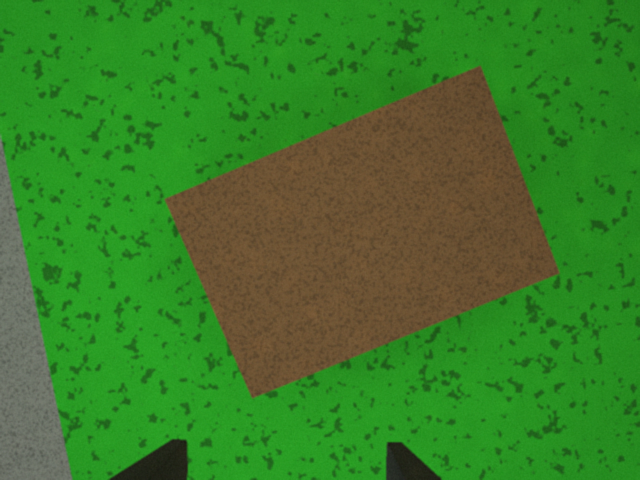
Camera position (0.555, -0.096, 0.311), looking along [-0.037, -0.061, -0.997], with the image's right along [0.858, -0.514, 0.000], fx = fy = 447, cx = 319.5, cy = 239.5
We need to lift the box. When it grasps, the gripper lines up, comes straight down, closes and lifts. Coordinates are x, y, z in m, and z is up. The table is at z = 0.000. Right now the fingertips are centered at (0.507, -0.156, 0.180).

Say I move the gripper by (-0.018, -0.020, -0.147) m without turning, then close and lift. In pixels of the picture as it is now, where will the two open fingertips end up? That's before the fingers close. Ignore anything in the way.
(248, 369) and (343, 370)

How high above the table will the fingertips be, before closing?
0.034 m

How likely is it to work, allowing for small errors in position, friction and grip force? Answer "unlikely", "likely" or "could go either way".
unlikely
